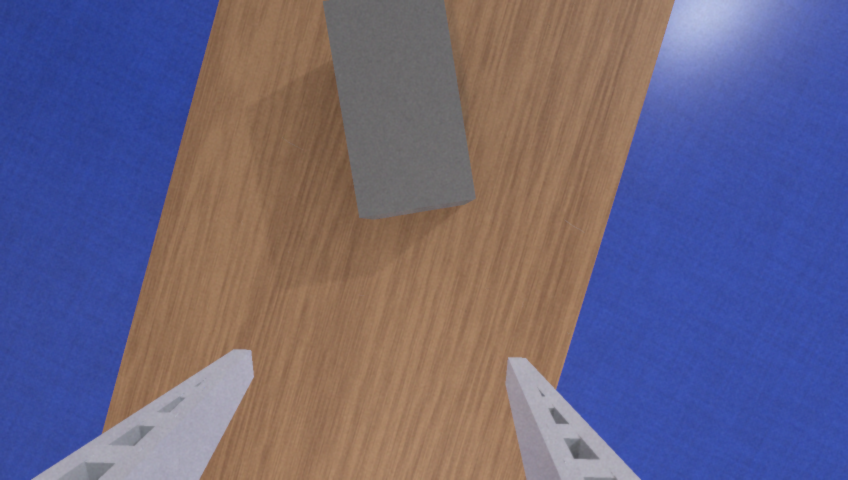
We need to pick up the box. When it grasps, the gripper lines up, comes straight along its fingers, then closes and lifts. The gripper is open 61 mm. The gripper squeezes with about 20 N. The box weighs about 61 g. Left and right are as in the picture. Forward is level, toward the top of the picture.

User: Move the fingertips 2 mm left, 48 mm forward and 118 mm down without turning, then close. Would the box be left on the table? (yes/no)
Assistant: yes

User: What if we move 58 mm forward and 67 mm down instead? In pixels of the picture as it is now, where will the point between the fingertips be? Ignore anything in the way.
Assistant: (397, 165)

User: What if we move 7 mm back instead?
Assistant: (379, 396)
